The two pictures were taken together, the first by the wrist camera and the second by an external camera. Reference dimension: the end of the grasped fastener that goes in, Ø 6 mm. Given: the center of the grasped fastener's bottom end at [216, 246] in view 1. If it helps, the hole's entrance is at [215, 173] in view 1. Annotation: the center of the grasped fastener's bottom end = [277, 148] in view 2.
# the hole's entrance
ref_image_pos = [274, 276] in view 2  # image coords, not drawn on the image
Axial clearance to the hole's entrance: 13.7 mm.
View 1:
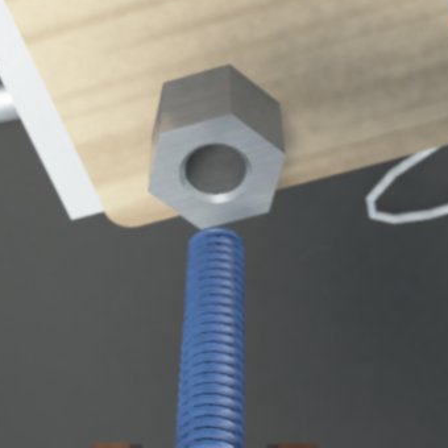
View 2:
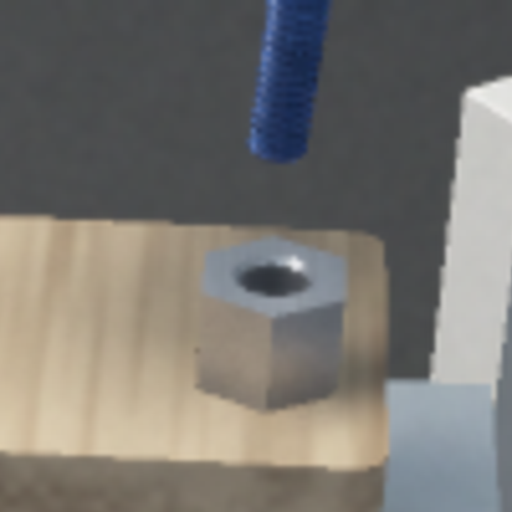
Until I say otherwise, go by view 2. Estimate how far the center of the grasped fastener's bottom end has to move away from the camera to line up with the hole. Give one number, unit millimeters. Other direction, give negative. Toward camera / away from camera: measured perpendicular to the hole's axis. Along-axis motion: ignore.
0

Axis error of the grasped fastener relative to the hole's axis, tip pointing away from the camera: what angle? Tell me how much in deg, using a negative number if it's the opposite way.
3

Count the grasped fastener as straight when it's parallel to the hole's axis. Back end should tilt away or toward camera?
away

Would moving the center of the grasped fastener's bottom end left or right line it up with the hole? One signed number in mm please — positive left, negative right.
-1

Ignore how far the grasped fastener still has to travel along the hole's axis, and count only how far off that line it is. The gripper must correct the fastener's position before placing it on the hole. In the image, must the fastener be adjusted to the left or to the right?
To the right
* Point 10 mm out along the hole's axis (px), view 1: [216, 228]
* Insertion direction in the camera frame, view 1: [0.00, -0.51, 0.86]
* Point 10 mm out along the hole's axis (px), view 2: [281, 185]
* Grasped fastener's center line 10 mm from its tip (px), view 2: [292, 55]
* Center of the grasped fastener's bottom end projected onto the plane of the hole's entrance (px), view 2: [267, 274]
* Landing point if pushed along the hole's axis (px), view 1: [215, 168]
